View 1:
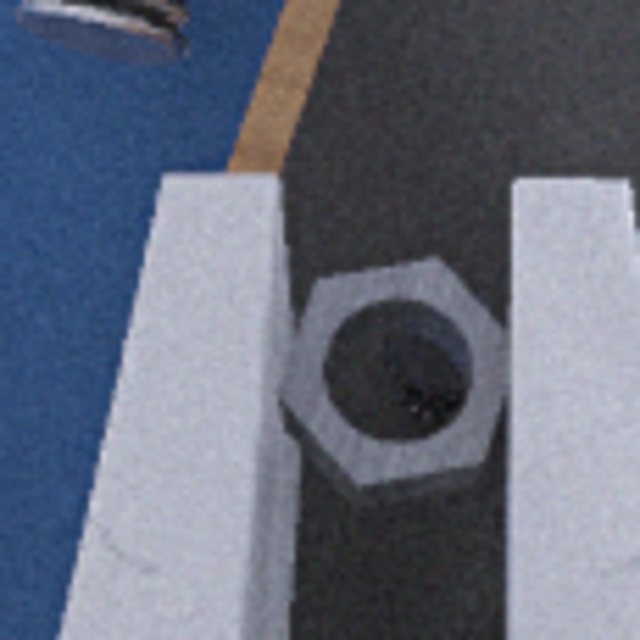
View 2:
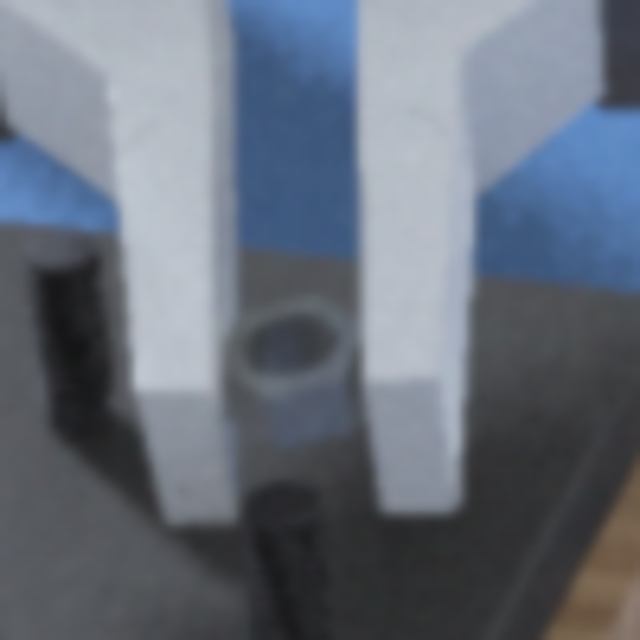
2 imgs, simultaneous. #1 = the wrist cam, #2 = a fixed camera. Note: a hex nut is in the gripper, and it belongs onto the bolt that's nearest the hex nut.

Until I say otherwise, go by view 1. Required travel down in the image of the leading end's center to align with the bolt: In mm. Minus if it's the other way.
-3.8
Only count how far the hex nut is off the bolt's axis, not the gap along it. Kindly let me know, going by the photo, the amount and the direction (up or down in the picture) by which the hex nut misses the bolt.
Down, 3.8 mm
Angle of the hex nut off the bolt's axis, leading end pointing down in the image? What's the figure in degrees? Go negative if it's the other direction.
8
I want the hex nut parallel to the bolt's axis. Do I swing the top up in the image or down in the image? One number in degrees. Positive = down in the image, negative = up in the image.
8
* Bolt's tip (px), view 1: [438, 333]
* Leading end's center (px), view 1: [394, 399]
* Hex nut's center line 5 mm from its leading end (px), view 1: [398, 371]
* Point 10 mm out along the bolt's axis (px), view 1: [433, 303]
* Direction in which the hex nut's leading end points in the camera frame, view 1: [-0.08, 0.28, 0.96]
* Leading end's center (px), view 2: [302, 401]
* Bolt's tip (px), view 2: [280, 501]
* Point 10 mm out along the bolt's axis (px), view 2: [268, 380]
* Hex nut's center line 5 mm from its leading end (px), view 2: [291, 346]
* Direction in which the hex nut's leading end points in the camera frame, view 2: [0.16, 0.70, 0.69]
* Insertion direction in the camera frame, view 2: [0.08, 0.80, 0.59]
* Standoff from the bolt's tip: 5.8 mm
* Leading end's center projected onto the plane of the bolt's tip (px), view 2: [308, 470]
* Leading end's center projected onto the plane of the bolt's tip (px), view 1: [398, 412]
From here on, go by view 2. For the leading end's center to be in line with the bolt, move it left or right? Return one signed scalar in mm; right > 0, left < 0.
-2.2
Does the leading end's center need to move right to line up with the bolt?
No
